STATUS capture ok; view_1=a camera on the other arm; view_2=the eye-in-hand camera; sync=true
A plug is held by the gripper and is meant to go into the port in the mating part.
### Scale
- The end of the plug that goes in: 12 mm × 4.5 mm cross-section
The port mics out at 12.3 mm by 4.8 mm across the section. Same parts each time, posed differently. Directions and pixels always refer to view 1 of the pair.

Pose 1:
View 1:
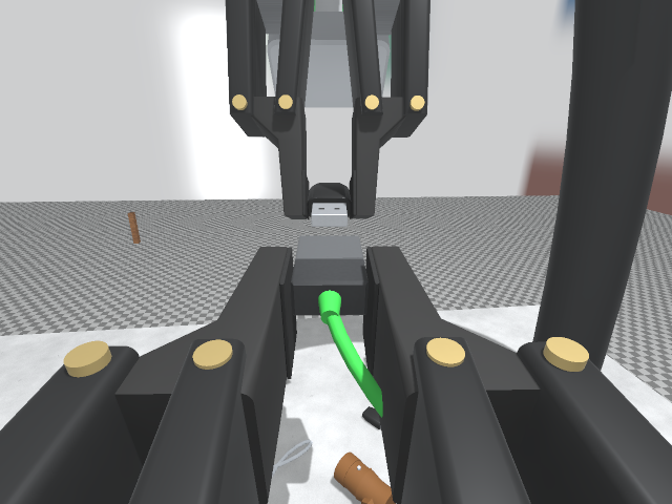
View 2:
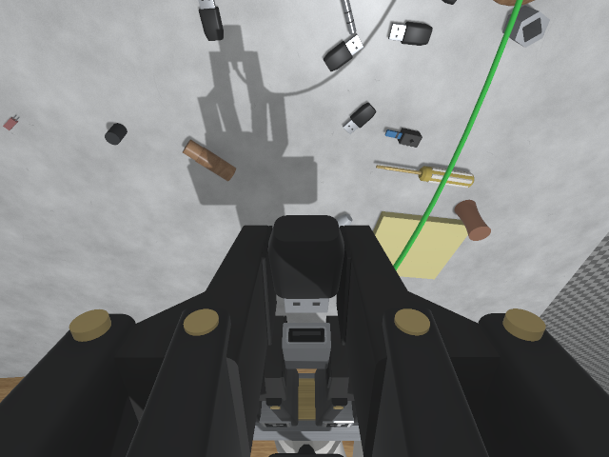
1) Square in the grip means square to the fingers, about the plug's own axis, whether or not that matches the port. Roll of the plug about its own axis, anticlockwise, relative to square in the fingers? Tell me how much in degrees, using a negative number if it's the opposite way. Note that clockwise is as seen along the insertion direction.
0
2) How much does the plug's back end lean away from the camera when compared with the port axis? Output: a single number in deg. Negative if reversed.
0
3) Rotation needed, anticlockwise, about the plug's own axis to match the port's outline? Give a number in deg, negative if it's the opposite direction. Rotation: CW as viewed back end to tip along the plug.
0
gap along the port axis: 22.4 mm

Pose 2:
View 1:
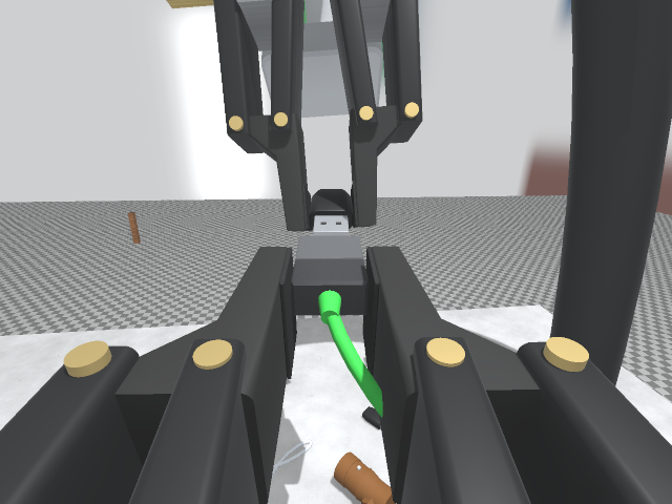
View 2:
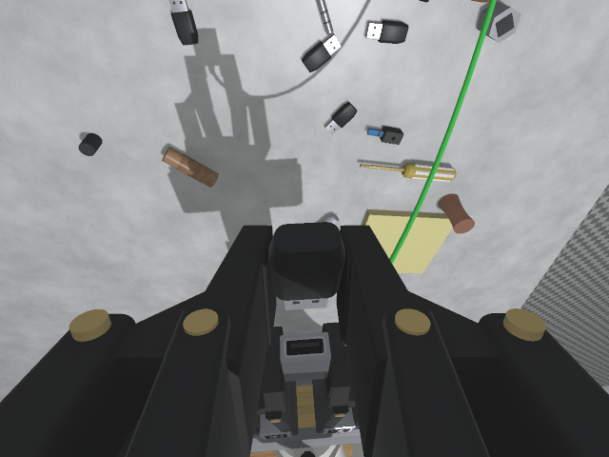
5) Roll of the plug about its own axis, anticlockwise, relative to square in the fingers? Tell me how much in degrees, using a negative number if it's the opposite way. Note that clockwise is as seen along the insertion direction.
4
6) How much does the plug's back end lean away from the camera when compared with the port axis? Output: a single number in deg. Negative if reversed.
-5
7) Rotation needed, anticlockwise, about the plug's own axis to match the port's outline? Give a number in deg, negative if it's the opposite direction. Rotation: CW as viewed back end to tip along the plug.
0
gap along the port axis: 21.4 mm

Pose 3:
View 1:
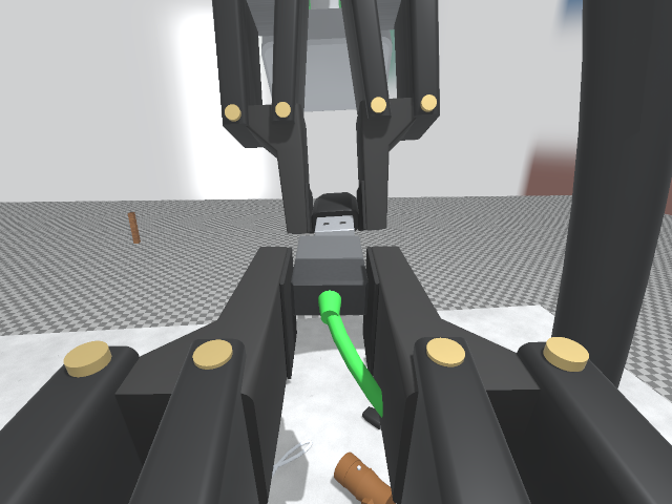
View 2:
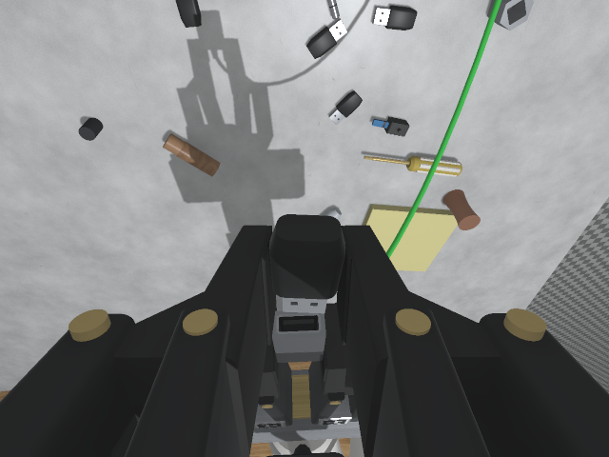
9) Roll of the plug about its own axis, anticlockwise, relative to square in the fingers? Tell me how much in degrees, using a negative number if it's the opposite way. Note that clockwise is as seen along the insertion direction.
-2
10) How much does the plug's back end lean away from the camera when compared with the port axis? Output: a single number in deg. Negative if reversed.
0
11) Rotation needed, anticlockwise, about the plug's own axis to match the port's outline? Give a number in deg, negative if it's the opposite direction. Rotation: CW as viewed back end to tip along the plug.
4
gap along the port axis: 10.6 mm

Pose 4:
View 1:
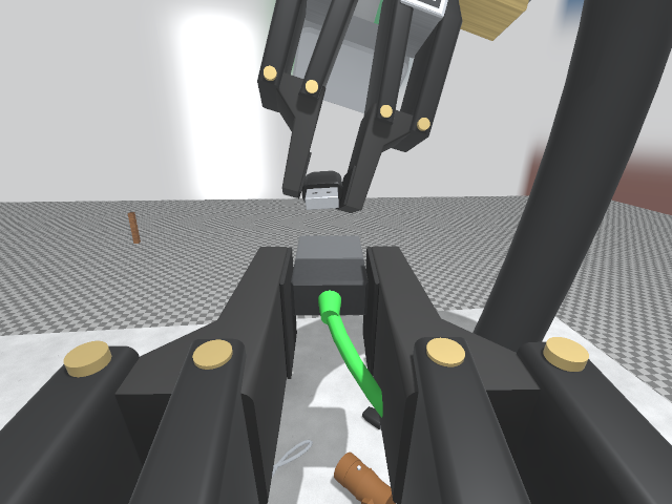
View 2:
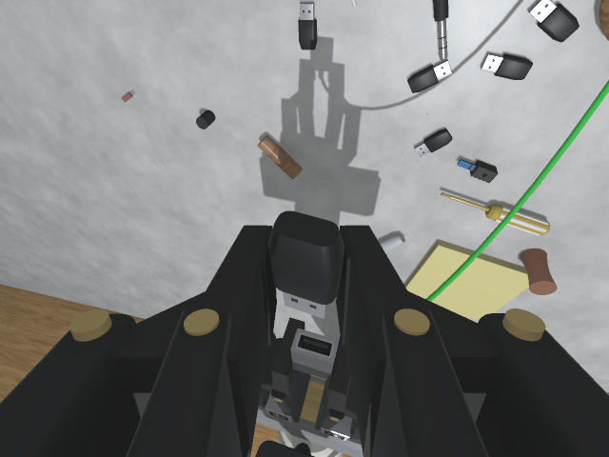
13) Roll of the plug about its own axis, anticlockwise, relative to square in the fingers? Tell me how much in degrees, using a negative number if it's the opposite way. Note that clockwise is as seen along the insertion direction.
-20
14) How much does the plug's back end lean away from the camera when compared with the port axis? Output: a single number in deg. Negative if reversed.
0
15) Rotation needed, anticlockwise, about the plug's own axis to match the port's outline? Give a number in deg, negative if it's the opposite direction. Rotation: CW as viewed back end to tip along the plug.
4
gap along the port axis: 35.1 mm
